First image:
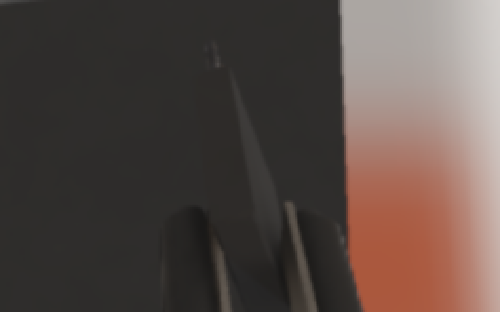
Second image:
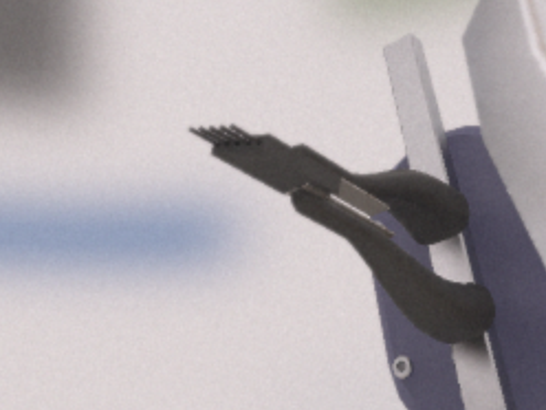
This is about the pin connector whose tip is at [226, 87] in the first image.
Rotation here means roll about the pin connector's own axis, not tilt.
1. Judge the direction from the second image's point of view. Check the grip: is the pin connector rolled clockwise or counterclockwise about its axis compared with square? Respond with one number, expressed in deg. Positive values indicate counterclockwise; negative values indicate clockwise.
-22
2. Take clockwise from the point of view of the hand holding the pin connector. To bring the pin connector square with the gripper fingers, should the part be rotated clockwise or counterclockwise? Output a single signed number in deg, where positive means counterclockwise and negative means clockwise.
-22
